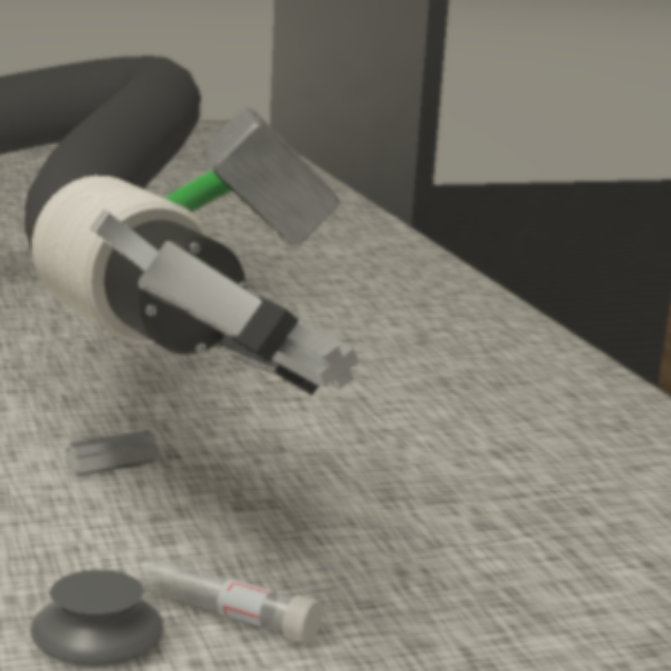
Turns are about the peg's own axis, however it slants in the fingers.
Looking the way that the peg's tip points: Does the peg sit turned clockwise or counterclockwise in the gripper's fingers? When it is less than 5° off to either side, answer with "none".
Counterclockwise
